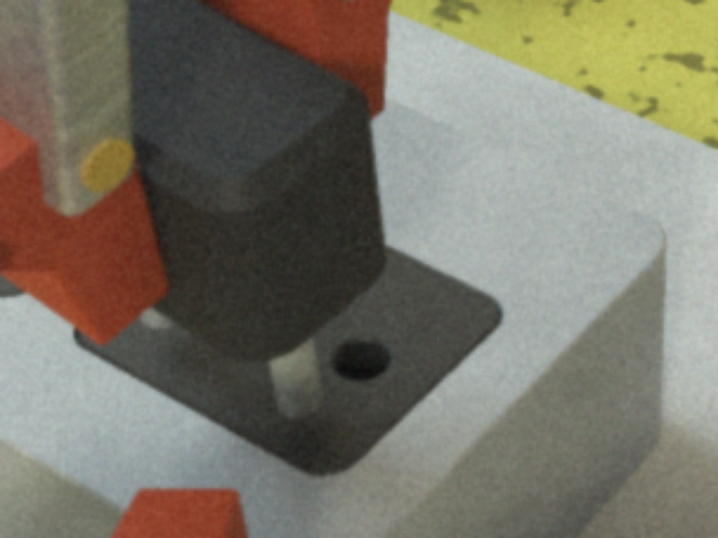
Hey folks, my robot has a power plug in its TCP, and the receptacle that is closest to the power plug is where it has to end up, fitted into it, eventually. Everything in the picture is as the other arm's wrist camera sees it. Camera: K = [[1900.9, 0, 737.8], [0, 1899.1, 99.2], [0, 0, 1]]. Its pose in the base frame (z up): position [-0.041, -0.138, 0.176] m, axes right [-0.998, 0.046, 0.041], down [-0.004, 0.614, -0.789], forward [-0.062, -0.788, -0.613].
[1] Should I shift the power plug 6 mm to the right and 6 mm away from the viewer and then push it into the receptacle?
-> No. Tilt the power plug's rear end 4° away from the viewer, pivoting on its leading end. Roll it 3° anticlockwise, as seen from its rear end. Then make that move, and slide it straight in.
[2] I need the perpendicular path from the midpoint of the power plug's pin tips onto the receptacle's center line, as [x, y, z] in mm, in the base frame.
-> [-4.6, -7.4, 0.0]
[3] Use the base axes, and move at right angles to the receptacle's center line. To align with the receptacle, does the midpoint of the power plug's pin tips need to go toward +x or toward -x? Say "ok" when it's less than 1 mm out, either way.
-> -x
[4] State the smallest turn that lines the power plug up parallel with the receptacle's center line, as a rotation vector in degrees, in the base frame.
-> [4, 0, 0]
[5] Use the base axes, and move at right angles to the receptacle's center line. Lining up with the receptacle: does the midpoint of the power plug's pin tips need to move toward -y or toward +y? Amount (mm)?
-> 7 mm -y
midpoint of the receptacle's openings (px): x=290, y=321
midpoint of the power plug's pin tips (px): x=230, y=358
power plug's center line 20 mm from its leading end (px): x=201, y=216
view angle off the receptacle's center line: 46°
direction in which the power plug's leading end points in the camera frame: [-0.04, 0.74, 0.67]
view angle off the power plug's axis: 42°
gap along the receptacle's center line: 2 mm
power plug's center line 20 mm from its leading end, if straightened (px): x=204, y=206
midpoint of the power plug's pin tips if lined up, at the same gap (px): x=288, y=306
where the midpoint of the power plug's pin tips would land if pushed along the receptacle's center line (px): x=233, y=374
